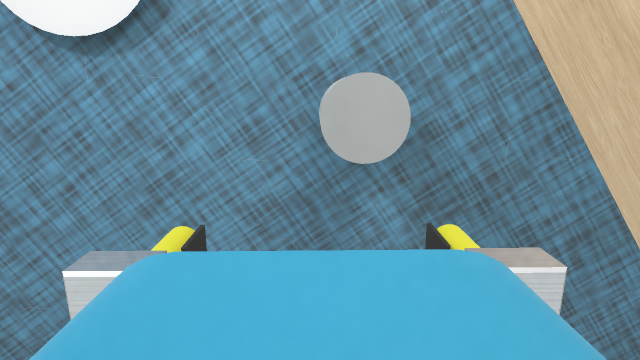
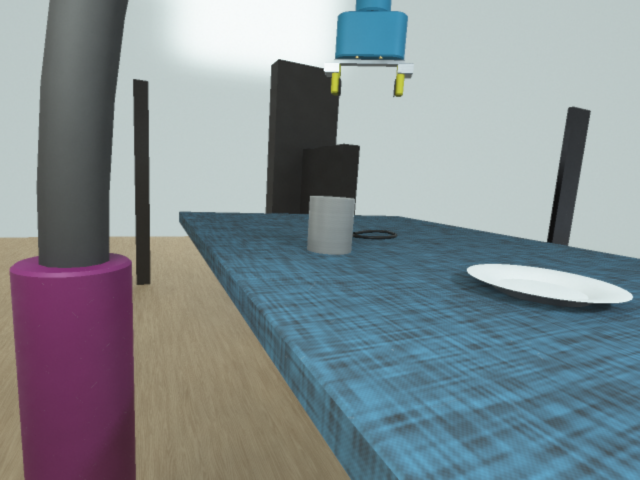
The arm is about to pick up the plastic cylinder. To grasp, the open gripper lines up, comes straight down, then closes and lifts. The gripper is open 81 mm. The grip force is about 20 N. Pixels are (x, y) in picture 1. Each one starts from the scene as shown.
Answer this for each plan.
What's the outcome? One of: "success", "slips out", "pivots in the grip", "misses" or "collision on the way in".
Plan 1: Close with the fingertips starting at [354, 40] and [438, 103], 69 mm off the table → slips out
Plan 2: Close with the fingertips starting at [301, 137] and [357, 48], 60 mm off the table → slips out
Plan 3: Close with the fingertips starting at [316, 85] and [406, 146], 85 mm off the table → misses
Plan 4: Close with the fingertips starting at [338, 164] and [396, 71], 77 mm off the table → success
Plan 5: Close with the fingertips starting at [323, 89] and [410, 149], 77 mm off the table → success
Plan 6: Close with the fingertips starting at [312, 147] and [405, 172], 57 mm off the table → slips out
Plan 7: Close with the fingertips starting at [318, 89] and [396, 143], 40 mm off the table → success
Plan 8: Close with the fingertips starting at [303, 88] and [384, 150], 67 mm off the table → collision on the way in
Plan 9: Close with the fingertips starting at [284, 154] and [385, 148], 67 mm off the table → collision on the way in
